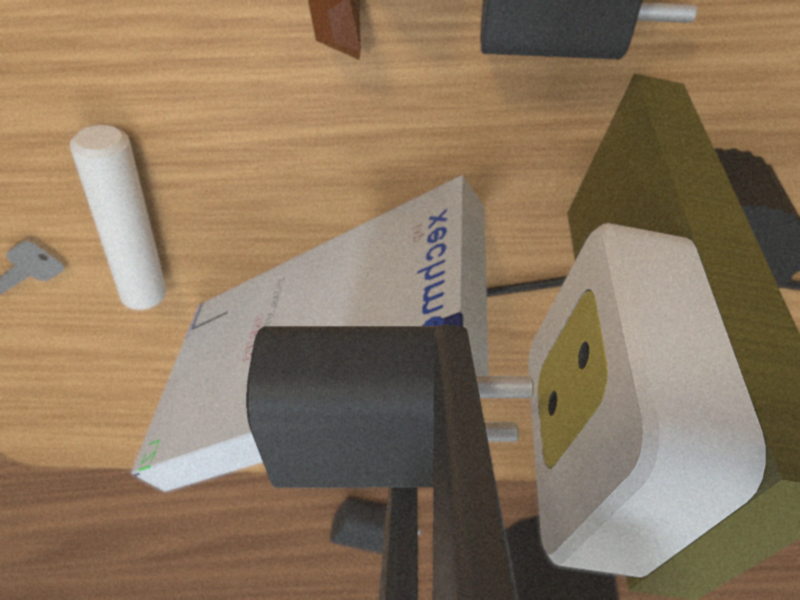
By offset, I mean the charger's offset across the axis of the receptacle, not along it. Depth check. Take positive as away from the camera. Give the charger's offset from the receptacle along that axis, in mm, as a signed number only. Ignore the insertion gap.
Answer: -7
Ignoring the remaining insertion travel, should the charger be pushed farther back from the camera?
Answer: Yes.
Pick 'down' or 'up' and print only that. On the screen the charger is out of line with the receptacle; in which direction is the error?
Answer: down
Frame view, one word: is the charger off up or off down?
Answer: down
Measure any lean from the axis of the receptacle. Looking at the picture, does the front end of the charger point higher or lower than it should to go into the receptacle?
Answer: higher
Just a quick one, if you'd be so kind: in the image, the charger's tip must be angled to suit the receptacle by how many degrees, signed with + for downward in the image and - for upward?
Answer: +9°
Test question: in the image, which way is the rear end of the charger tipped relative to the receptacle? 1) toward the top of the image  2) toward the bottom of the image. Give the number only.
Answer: 2
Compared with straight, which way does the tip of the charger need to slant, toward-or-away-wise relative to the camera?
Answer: Away from the camera
